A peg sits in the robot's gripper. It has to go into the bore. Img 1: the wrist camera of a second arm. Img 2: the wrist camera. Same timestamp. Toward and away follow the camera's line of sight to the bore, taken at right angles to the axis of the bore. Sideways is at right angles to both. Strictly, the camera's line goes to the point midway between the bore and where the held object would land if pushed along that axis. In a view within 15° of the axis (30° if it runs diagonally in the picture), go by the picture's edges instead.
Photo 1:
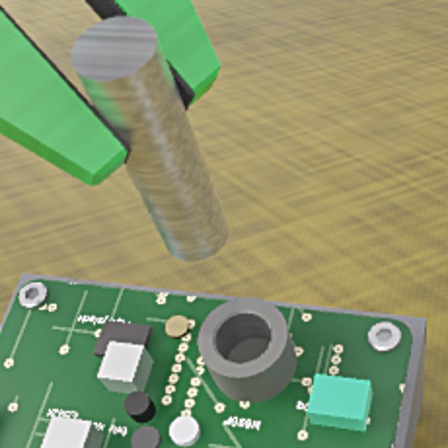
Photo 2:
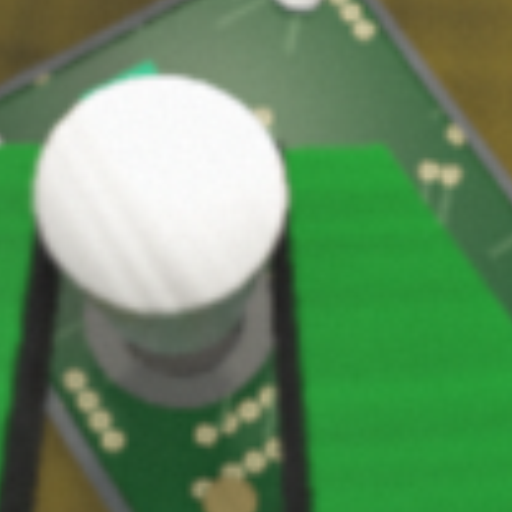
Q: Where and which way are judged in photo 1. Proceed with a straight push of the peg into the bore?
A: Yes. It's lined up and straight, so guide it straight in.
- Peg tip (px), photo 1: (196, 233)
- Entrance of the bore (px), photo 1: (242, 336)
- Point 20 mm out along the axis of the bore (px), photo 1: (217, 280)
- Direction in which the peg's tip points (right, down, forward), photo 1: [0.14, 0.44, 0.88]
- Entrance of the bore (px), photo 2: (180, 316)
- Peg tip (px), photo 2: (173, 281)
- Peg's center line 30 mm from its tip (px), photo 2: (163, 218)
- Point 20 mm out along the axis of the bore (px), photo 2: (176, 296)
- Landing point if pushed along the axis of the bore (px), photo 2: (180, 318)
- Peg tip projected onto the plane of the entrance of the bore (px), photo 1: (241, 335)
